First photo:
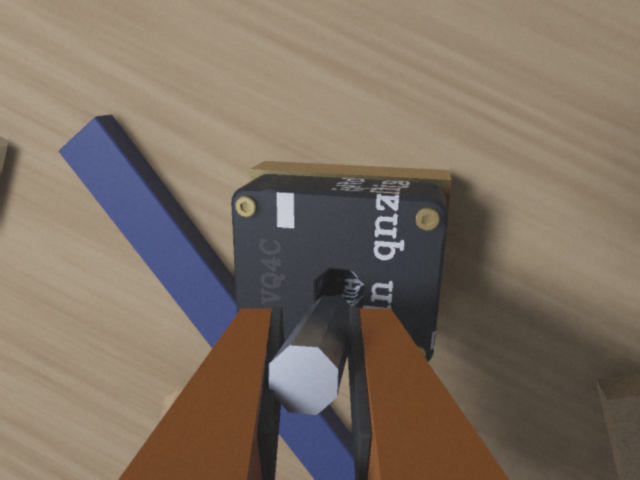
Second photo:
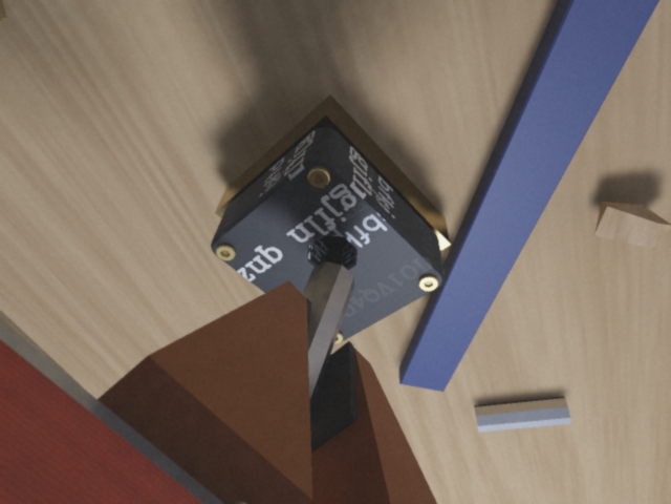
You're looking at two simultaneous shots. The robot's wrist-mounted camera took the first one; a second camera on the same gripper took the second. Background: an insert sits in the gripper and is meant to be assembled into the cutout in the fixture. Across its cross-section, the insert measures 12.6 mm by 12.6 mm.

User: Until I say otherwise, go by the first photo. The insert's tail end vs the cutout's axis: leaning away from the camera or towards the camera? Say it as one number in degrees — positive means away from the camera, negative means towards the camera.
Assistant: -14.4
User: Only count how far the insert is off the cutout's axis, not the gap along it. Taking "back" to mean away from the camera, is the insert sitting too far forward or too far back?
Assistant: too far back
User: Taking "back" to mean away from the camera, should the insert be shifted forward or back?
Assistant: forward
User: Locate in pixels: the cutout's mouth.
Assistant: (339, 292)
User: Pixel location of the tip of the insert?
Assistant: (331, 318)
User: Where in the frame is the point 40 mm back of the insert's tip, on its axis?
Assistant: (307, 370)
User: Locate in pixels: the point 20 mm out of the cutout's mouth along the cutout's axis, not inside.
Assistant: (326, 325)
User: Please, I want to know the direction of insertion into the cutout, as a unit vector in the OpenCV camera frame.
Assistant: [0.21, -0.32, 0.92]
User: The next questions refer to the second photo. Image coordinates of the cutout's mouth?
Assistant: (332, 255)
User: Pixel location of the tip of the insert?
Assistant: (333, 277)
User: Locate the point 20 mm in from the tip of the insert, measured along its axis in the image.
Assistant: (312, 330)
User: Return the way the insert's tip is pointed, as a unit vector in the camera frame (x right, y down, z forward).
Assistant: [0.28, -0.69, 0.66]
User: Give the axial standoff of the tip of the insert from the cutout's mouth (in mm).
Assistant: 12.3 mm
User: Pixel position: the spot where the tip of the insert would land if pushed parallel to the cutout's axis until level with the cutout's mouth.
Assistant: (336, 252)
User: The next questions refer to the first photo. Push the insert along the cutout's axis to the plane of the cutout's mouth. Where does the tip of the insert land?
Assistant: (339, 299)
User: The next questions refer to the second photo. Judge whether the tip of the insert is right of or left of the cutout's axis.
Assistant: right
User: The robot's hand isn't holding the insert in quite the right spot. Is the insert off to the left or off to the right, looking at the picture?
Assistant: It's off to the right.
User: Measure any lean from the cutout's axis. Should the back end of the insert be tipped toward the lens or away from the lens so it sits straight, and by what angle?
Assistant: Toward the lens, 8.5°
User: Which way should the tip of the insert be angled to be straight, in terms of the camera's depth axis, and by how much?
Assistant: Away from the camera, 8.5°
